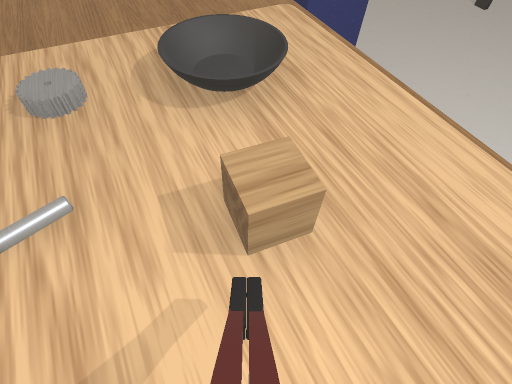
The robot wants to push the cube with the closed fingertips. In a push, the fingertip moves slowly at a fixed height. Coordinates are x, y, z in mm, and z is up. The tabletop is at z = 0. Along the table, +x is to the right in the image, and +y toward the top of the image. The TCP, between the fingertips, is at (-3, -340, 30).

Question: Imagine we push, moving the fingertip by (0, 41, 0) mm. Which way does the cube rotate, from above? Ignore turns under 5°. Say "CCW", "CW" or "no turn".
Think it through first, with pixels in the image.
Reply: The push goes from (246, 283) to (248, 213).
In the image, it goes mostly up.
The center of mass is at (268, 195). Projected to the push's height, it's at (269, 188).
The push's line passes left of the center of mass.
Pushing up, left of the center of mass, turns it clockwise.
Answer: CW

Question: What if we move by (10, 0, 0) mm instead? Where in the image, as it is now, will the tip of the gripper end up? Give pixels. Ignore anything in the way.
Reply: (267, 283)
